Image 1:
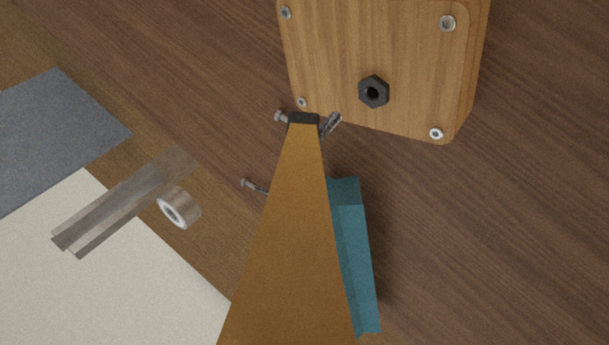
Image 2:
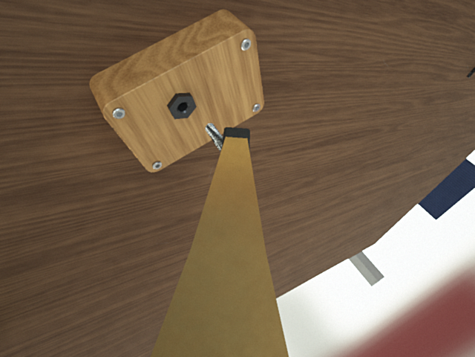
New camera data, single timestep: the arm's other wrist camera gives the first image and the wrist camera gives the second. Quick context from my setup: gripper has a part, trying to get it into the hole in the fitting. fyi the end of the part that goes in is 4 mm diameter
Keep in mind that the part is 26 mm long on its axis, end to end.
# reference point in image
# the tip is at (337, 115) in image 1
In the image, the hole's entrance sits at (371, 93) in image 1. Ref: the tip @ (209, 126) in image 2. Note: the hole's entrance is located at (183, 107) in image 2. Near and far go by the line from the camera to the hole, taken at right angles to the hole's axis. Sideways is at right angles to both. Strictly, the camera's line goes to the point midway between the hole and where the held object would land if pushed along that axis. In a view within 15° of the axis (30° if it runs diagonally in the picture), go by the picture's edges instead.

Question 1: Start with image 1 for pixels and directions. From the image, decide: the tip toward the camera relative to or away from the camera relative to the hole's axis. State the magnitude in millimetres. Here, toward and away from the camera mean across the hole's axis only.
Away, 2.7 mm
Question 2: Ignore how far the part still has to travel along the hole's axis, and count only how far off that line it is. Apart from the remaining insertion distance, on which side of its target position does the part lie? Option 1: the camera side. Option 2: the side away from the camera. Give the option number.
2
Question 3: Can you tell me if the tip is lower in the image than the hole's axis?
No
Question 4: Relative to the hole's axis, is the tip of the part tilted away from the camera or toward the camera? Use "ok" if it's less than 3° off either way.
ok
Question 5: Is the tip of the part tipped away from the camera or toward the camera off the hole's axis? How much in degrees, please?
Away, 0.1°
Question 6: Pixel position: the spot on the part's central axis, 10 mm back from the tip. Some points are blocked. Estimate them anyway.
(321, 132)
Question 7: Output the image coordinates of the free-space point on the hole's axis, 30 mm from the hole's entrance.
(324, 140)
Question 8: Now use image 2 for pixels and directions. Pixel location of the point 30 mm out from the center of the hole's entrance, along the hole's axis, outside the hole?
(216, 154)
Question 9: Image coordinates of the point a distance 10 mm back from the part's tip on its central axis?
(220, 143)
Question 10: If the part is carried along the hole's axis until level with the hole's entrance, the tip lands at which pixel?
(191, 103)
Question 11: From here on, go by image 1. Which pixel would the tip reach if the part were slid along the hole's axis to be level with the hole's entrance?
(361, 92)
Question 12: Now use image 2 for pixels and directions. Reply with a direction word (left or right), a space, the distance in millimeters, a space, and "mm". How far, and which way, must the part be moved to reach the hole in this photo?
left 3.9 mm
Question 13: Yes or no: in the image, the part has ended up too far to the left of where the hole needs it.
No
